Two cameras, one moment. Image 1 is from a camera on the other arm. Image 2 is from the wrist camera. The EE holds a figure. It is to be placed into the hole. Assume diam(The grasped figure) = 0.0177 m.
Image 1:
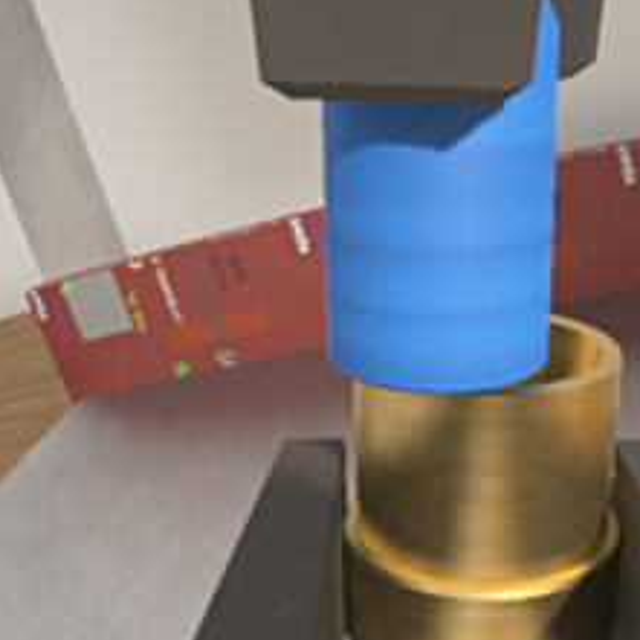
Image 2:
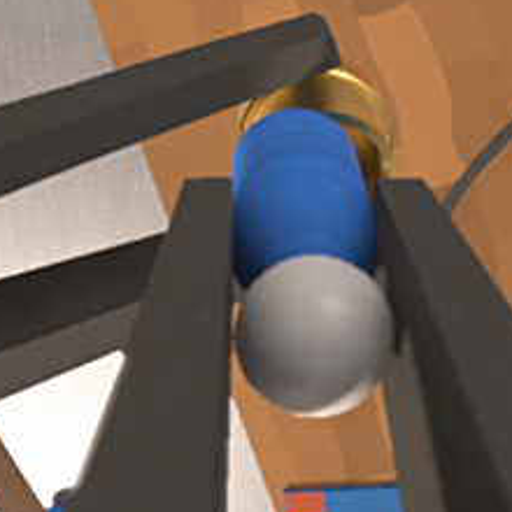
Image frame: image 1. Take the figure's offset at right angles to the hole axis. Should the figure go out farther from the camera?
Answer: Yes

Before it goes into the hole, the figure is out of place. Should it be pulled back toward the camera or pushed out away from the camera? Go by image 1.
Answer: Pushed out

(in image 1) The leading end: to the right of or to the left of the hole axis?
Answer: left

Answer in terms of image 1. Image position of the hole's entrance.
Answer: [487, 346]

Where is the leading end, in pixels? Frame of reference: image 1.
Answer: [437, 357]

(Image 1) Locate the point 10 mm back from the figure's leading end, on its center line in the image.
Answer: [438, 236]

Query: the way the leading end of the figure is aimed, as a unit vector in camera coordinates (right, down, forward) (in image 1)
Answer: [0.00, 0.88, 0.48]

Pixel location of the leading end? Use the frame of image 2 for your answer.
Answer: [294, 166]

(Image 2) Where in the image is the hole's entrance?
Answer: [323, 184]

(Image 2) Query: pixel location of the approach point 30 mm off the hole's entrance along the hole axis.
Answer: [342, 287]

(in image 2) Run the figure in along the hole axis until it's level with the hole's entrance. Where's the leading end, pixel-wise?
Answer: [294, 165]

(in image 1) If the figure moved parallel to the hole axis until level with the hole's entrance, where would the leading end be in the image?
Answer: [437, 359]

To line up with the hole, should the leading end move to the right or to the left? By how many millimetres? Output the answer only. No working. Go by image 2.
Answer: right, 3.8 mm

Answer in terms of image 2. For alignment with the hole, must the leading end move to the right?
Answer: yes
